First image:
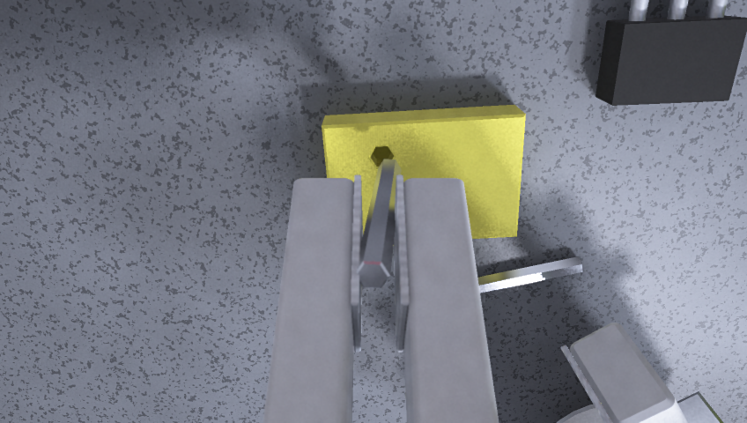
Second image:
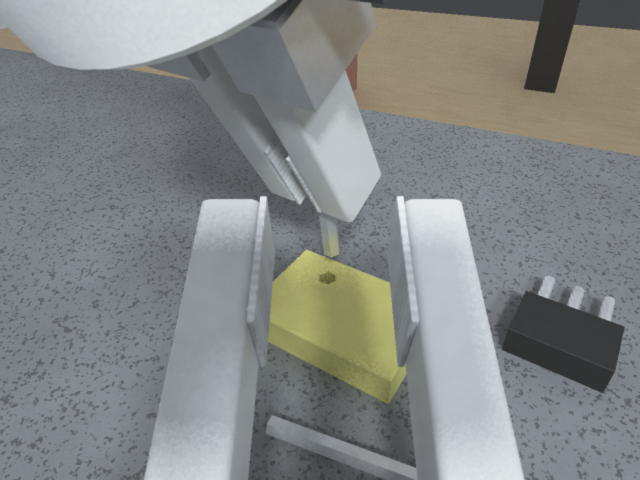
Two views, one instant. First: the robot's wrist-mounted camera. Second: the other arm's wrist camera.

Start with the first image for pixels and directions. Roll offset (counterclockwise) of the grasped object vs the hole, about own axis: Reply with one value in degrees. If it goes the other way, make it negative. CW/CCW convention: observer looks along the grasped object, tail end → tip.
-3
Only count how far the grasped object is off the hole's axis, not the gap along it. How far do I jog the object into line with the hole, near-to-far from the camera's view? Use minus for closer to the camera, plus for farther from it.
+1 mm
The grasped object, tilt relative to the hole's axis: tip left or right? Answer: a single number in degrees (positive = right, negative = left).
5
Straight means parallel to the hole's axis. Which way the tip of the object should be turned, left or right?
It should be turned to the left.
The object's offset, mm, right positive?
2 mm
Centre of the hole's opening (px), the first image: (382, 157)
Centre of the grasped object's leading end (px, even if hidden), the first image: (389, 168)
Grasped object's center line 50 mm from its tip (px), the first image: (376, 249)
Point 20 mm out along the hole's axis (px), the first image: (383, 178)
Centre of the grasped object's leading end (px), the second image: (332, 252)
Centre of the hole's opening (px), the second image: (327, 277)
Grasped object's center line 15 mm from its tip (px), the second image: (328, 222)
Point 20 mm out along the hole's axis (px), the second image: (326, 240)
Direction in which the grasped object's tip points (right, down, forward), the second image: [0.10, 0.82, 0.56]
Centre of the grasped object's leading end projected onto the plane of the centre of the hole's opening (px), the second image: (332, 277)
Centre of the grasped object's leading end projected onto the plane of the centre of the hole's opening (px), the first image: (388, 154)
